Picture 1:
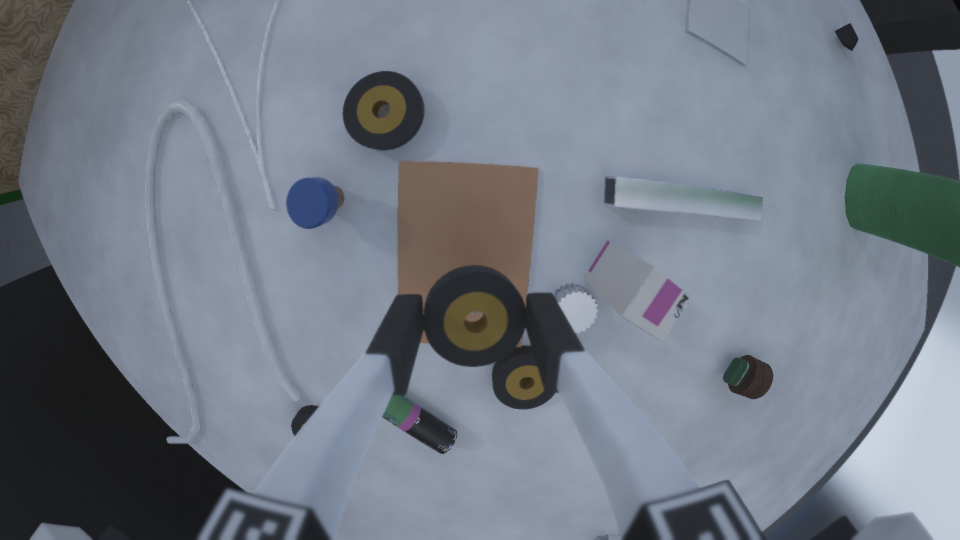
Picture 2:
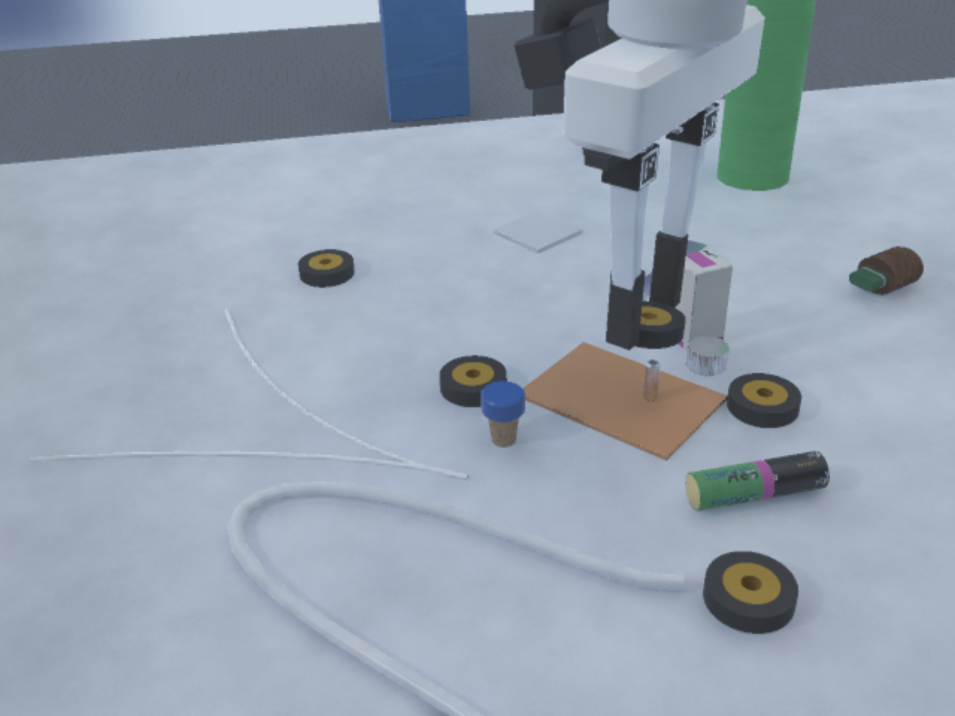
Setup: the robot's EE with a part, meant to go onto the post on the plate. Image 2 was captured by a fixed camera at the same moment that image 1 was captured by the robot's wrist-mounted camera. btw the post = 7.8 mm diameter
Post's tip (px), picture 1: (473, 306)
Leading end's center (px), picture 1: (472, 311)
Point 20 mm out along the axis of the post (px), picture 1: (473, 326)
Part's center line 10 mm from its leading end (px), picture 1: (475, 322)
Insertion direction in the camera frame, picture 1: [-0.01, -0.30, 0.95]
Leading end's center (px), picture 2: (646, 333)
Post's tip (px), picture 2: (653, 362)
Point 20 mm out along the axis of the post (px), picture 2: (655, 330)
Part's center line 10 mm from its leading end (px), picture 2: (649, 316)
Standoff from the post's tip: 16.5 mm
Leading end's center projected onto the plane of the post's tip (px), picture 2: (644, 359)
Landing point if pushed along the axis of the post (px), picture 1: (472, 296)

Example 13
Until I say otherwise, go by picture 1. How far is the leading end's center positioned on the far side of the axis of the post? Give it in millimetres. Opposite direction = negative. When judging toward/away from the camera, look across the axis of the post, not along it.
-4.7

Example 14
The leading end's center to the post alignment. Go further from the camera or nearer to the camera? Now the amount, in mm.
Further, 4.7 mm

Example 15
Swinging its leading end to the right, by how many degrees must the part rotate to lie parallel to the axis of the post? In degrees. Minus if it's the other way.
6

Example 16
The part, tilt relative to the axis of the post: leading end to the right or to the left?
Left

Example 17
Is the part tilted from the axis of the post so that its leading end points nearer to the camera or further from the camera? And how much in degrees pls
0°

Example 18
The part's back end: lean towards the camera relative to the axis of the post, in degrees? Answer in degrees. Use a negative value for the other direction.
0
